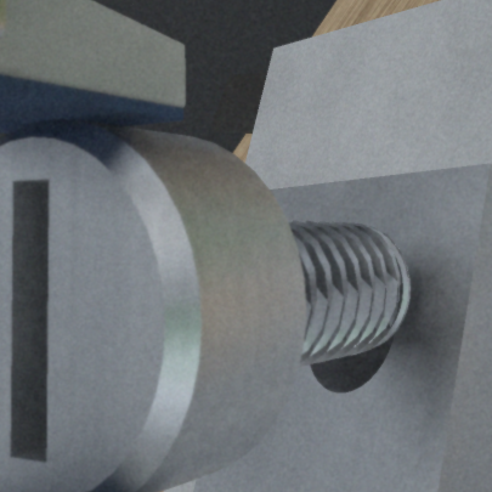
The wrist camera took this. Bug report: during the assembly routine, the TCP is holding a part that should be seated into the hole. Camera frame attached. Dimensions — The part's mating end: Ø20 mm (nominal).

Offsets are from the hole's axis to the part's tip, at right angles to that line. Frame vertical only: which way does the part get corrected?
Toward the bottom
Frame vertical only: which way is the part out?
Toward the top
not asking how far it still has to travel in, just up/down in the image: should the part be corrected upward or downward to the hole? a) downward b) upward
a
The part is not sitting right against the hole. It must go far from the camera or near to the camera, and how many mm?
Far from the camera, by 5.0 mm.
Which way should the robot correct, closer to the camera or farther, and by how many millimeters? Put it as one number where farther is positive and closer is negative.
+5.0 mm
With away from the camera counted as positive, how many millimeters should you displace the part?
5.0 mm
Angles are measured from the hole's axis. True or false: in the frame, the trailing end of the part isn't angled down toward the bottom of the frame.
False
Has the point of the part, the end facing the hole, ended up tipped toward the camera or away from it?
Away from it
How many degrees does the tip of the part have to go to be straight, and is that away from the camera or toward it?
16°, toward the camera
